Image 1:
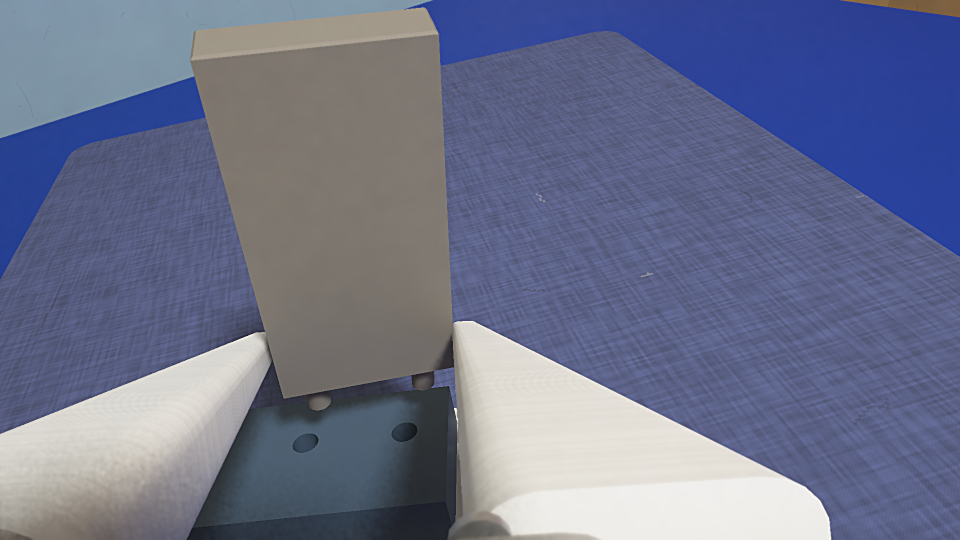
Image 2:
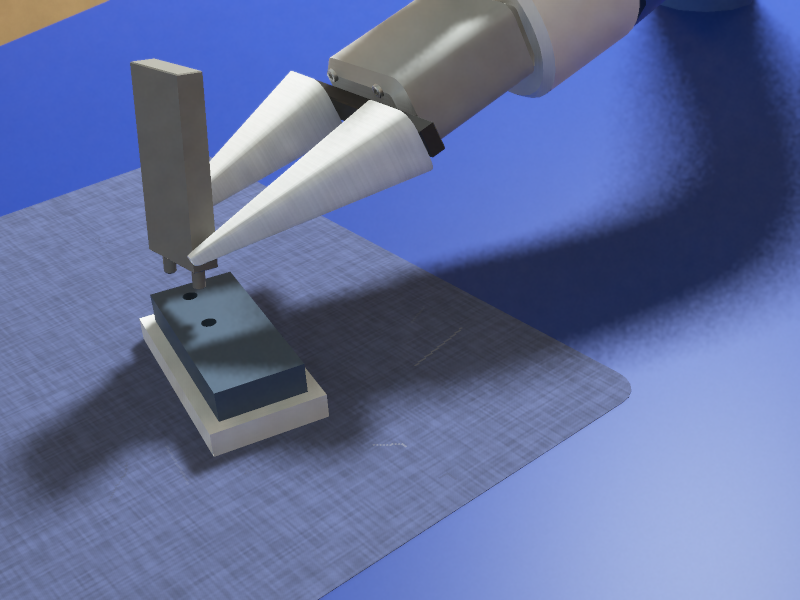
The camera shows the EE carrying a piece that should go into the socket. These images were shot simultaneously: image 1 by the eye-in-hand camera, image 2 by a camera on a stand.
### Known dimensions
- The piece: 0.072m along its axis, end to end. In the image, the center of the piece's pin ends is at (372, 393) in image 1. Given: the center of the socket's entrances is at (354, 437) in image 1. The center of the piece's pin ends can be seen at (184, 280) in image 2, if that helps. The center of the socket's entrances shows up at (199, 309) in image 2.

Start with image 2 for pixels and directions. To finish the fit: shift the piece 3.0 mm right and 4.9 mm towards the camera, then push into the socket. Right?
No. Swing the piece's top 5° left and 9° towards the camera, pivoting on its lower end. Turn it 12° clockwise, as seen from its top. Then make that move, and slide it straight in.
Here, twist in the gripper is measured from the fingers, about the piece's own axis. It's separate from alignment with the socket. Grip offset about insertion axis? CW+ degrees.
-10°
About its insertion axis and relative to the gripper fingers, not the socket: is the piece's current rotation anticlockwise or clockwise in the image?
anticlockwise
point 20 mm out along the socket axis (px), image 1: (329, 361)
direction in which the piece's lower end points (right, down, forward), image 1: [0.01, 0.76, 0.65]
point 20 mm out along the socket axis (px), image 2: (190, 258)
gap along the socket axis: 9.4 mm
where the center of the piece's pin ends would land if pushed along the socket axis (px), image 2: (189, 303)
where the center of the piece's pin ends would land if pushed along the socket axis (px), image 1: (382, 427)
